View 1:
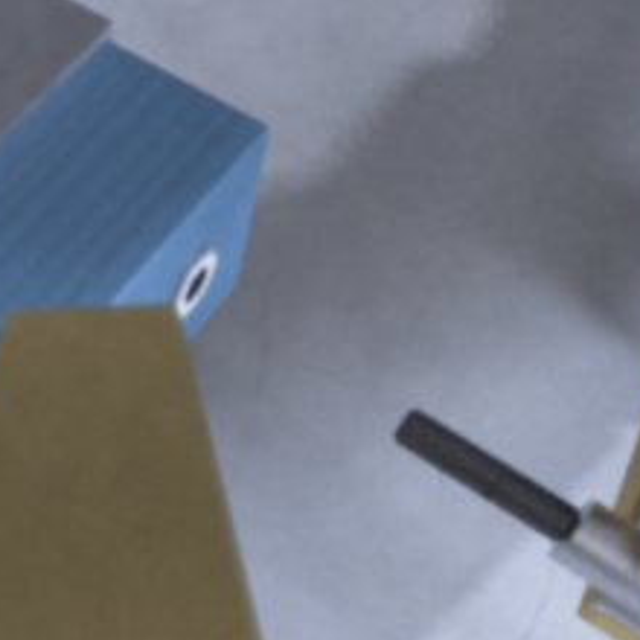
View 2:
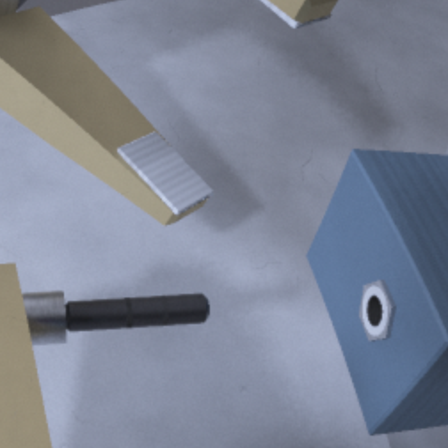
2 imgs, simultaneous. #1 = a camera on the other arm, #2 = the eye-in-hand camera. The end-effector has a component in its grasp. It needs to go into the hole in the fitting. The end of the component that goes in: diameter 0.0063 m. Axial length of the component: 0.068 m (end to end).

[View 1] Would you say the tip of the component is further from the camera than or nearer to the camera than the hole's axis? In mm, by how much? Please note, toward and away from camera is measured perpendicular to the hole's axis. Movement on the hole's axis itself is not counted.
1.6 mm nearer

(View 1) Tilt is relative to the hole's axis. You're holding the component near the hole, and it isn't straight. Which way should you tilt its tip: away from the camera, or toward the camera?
away
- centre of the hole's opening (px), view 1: (195, 285)
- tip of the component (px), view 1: (401, 422)
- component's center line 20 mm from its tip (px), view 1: (513, 492)
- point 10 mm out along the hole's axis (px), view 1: (246, 315)
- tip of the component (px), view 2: (206, 307)
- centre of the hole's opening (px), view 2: (374, 310)
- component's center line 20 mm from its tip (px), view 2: (113, 313)
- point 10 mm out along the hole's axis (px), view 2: (337, 312)
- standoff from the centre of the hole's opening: 40.6 mm
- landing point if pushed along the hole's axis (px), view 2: (370, 301)
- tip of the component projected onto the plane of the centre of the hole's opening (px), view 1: (187, 295)
